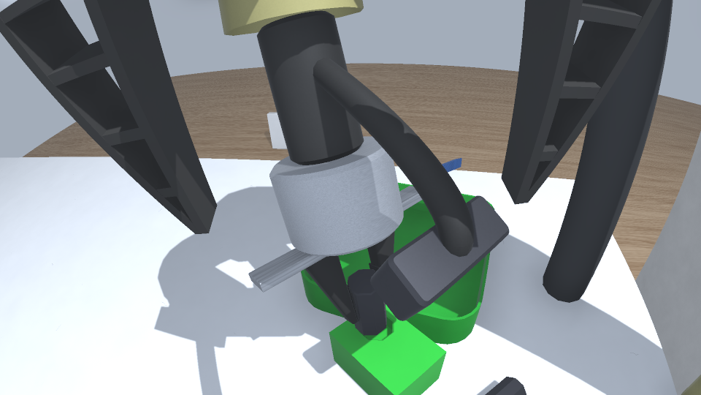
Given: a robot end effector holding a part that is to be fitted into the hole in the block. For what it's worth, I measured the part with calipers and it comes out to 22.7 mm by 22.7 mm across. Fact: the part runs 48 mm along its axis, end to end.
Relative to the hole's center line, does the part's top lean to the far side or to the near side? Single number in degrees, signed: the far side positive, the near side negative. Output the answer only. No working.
-1
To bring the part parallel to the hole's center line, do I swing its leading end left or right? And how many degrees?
4° left
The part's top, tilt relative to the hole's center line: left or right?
left
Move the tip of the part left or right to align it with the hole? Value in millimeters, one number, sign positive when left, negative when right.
-3.8
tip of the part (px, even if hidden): (371, 323)
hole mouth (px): (376, 325)
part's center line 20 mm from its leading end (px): (368, 307)
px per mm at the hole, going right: 1.3
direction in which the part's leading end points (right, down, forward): [0.13, 0.82, 0.56]
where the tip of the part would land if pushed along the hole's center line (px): (371, 325)
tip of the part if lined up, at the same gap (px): (376, 323)
